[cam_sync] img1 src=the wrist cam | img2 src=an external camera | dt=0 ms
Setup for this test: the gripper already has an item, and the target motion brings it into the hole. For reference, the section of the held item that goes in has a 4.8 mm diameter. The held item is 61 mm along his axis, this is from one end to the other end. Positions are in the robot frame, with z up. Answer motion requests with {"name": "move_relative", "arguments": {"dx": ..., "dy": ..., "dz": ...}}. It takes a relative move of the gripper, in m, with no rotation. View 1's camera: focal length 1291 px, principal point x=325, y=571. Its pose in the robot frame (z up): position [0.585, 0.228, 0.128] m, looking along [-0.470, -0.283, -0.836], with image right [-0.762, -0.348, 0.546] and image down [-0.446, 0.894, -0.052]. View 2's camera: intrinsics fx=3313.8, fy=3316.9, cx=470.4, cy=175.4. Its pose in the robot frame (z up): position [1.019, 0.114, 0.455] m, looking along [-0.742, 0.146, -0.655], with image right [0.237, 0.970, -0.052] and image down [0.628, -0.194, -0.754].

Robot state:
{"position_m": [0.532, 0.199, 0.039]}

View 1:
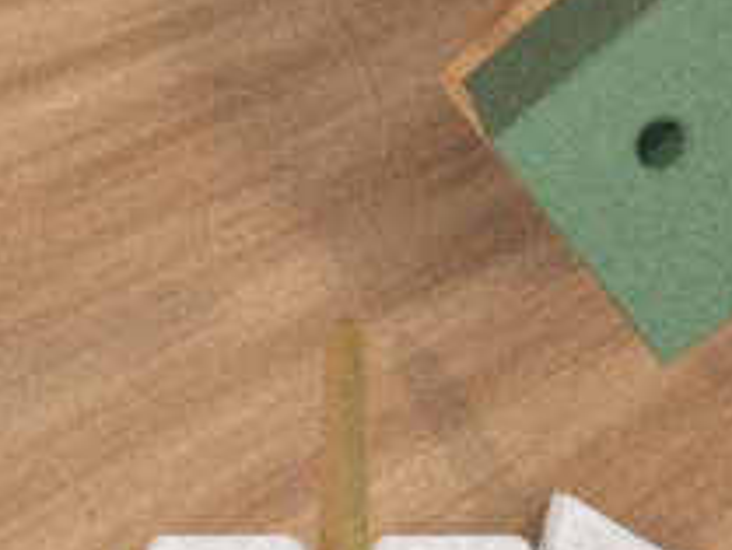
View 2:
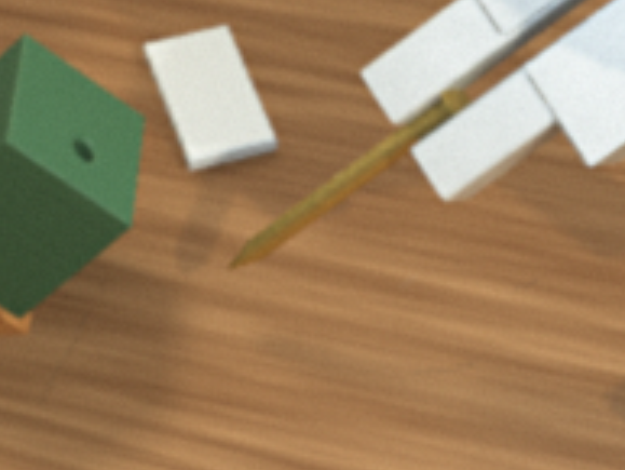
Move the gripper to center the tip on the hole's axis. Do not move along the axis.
{"name": "move_relative", "arguments": {"dx": -0.014, "dy": -0.022, "dz": 0.027}}
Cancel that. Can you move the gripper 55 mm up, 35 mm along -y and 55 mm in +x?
{"name": "move_relative", "arguments": {"dx": 0.055, "dy": -0.035, "dz": 0.055}}
